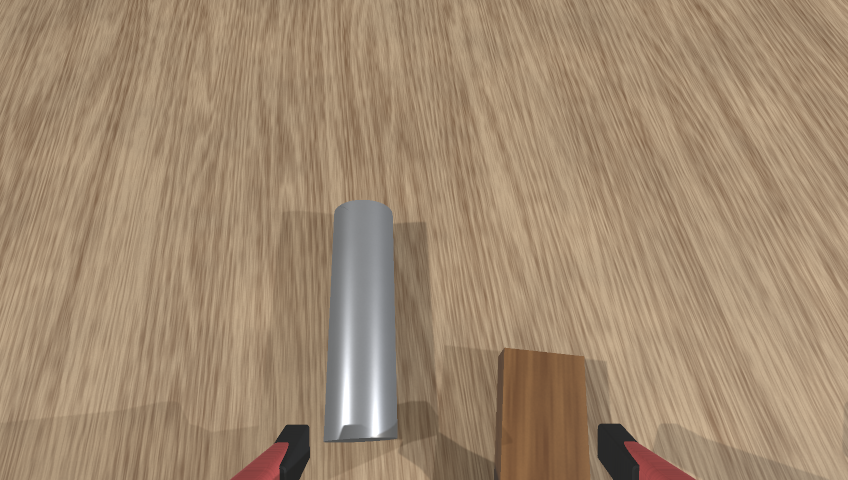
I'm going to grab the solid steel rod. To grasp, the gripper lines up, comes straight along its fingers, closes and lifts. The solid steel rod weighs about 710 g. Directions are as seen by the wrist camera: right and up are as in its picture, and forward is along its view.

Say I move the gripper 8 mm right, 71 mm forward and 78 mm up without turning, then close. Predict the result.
A finger hits the solid steel rod on the way in.
